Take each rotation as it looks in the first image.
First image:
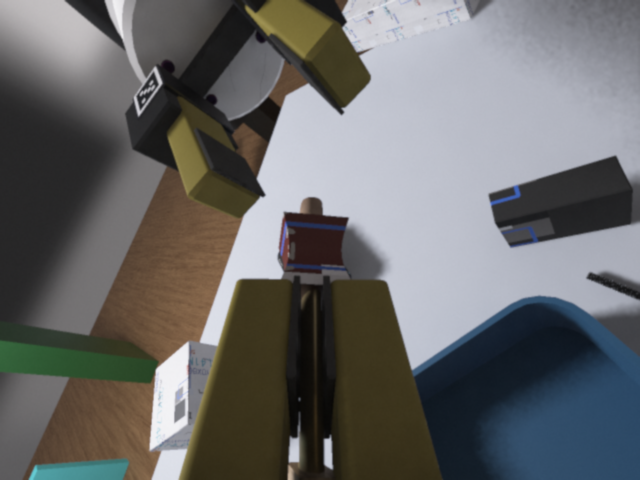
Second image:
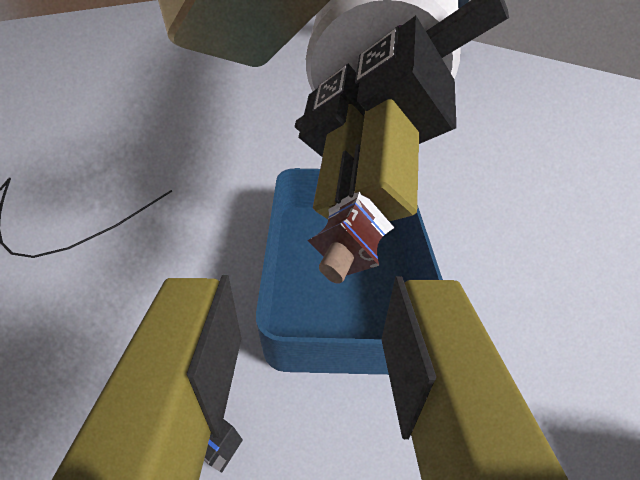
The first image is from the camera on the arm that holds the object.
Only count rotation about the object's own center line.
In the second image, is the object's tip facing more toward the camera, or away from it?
toward
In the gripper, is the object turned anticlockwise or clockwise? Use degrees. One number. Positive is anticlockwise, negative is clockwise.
-9
